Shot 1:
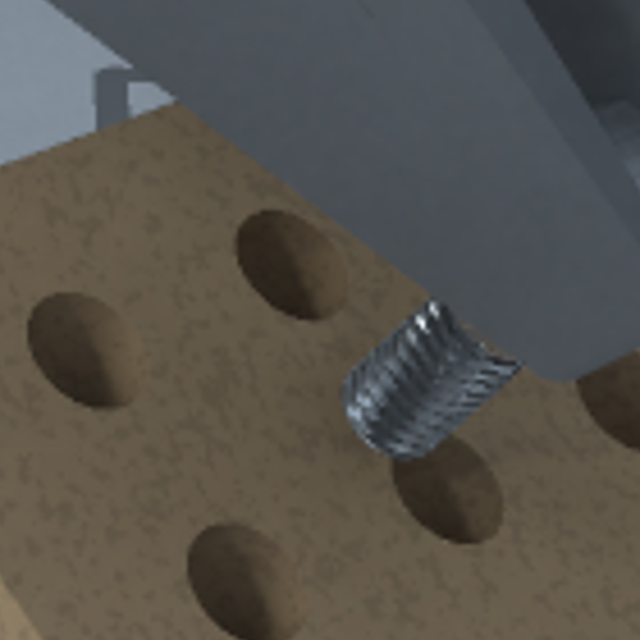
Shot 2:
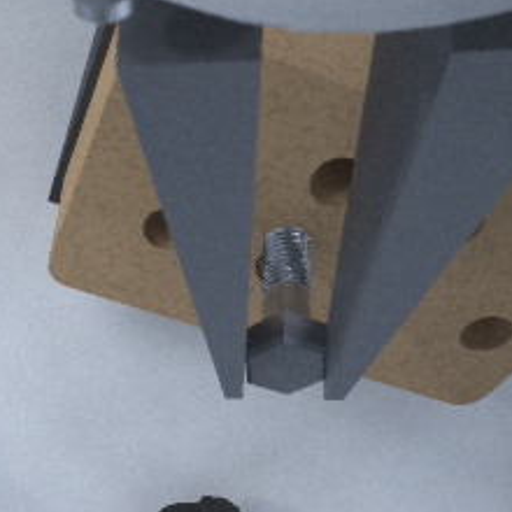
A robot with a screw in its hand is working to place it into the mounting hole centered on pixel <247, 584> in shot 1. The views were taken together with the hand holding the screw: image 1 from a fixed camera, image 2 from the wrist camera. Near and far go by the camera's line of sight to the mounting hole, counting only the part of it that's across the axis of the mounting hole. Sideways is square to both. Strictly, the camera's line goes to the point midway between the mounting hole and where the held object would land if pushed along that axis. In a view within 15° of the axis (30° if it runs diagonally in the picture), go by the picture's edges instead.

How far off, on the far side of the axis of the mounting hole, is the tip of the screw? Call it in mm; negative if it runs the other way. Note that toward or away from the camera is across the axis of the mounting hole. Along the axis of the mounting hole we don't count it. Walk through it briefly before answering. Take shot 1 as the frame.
Shot 1: tip at (385, 414), mounting hole at (247, 584)
Shot 2: tip at (285, 242), mounting hole at (170, 229)
Let g be the gap along the axis, d the offset away from shot 1's camera, and s the offset downward in shot 1
s ≈ -2.3 mm
In shot 1 it looks 14.8 mm out along the axis: 0.71 g + 0.7 d + 0.01 s = 14.8
In shot 2 it looks 20.0 mm across the axis (right is positive): 1.0 d - 0.1 s = 20.0
Solving: g = 1.4 mm, d = 19.8 mm
Final answer: +19.8
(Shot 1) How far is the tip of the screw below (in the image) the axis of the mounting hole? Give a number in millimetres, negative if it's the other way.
-2.3
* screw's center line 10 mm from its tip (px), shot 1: (471, 336)
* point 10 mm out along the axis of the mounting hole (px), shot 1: (332, 509)
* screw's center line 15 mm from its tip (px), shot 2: (285, 307)
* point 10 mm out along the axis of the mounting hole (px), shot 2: (166, 271)
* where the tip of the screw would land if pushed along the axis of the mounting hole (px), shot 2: (285, 237)
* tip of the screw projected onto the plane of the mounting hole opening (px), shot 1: (374, 424)
